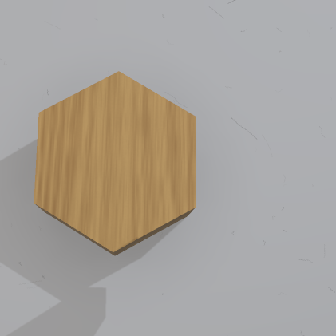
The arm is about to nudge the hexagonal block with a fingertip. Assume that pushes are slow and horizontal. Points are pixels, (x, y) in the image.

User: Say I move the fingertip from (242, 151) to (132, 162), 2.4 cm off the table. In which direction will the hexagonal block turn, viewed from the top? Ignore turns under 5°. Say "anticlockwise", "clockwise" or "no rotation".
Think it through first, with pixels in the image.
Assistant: In the image, it goes mostly left.
The center of mass is at (116, 166).
The push's line passes through the center of mass.
Pushing left, through the center of mass, slides it with almost no turn.
Answer: no rotation
